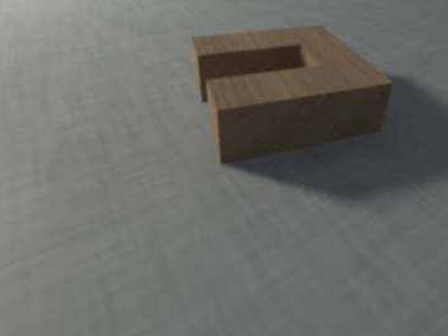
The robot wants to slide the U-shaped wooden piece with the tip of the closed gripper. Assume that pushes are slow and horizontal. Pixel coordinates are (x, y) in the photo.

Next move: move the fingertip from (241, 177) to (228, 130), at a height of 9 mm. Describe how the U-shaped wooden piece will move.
It slides, and turns clockwise by about 10° (seen from above).
